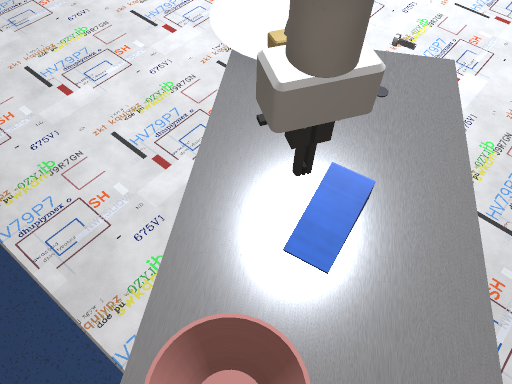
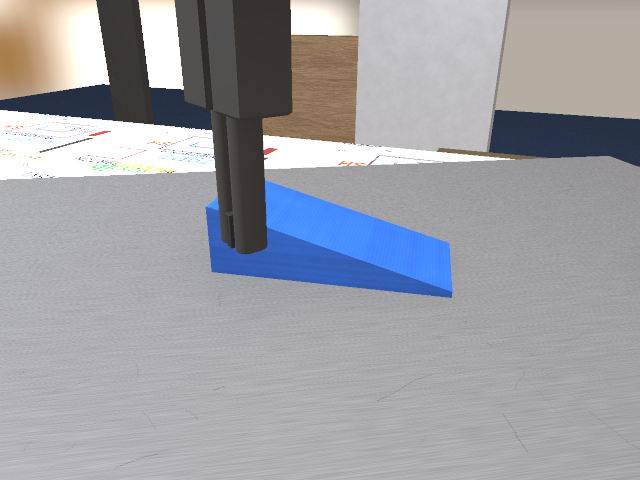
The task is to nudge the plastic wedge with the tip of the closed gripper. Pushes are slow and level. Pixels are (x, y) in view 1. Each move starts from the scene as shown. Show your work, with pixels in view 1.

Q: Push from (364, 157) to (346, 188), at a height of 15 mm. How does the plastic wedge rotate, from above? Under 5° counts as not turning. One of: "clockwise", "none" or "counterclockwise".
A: Center of mass: (335, 207)
The line of the push goes through the center of mass.
That leaves almost no lever to turn it.
Answer: none

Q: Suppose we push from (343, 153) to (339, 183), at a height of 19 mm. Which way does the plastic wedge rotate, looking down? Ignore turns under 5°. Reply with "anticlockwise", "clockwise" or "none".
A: Center of mass: (335, 207)
The line of the push goes through the center of mass.
That leaves almost no lever to turn it.
Answer: none
